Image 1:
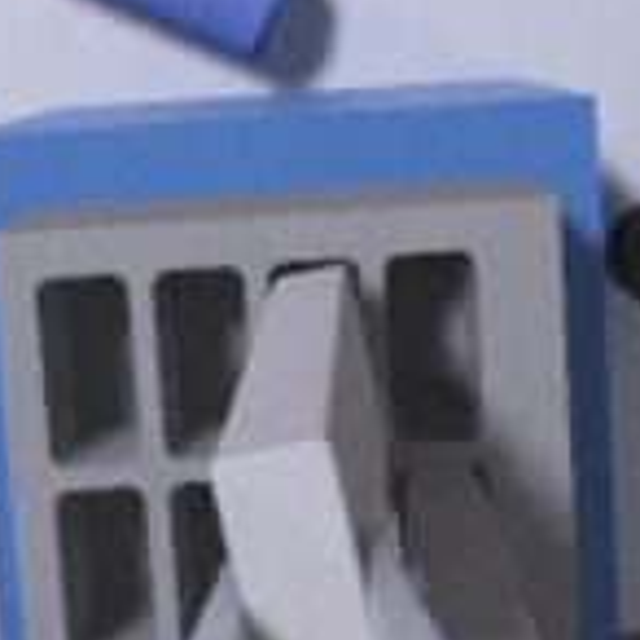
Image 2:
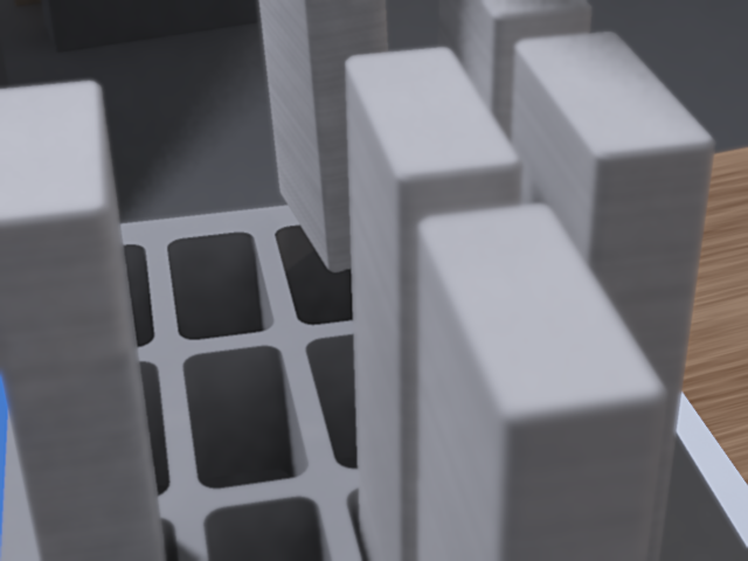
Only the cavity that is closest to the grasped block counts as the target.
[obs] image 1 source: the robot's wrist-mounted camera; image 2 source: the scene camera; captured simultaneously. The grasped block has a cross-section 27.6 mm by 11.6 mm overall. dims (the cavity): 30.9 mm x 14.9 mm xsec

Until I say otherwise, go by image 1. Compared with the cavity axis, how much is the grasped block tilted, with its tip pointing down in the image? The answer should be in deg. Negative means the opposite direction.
-1
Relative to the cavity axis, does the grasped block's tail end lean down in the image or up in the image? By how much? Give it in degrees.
1° down
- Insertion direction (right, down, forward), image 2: [0.02, 0.84, 0.54]
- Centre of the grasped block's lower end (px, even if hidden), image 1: (329, 358)
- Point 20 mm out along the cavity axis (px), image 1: (319, 387)
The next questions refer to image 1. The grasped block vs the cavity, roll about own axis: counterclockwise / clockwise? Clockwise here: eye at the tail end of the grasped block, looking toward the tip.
Counterclockwise
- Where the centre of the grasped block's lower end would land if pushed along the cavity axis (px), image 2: (338, 263)
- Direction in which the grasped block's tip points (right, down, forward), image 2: [0.05, 0.82, 0.57]
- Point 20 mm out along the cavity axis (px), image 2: (325, 160)
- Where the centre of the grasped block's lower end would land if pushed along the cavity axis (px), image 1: (329, 346)
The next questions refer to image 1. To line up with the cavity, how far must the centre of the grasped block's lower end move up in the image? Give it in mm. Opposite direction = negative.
-1
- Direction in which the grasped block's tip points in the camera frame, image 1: [0.02, -0.13, 0.99]
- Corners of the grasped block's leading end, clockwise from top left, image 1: (276, 281), (344, 266), (382, 433), (315, 447)
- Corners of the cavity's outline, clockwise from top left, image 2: (272, 227), (357, 218), (393, 315), (299, 327)
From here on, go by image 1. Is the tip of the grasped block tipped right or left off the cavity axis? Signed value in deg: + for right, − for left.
+2
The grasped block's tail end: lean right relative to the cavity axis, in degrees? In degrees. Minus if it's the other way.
-2
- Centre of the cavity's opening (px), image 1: (319, 355)
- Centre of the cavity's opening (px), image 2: (330, 269)
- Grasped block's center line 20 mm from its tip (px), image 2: (328, 112)
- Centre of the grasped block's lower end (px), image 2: (337, 223)
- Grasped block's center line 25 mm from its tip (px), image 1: (324, 404)
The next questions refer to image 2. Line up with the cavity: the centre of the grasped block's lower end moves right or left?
Left
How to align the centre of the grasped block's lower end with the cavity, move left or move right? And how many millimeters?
1 mm left
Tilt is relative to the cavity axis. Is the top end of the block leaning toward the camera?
Yes
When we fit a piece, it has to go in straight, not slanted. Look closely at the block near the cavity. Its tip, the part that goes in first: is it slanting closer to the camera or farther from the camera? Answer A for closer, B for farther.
B
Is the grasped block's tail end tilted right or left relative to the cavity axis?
Left
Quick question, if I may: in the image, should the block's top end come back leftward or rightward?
It should come back 2° rightward.
